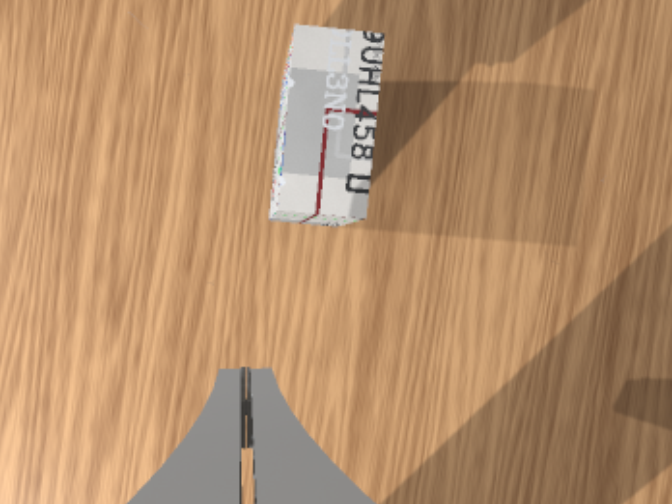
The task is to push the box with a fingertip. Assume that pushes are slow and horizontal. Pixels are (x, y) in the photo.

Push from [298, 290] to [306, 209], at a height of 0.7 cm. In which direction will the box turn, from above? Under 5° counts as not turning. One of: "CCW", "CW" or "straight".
straight

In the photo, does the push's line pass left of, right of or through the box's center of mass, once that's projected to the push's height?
Through it

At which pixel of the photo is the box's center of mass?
[318, 140]

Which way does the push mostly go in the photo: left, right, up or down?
up
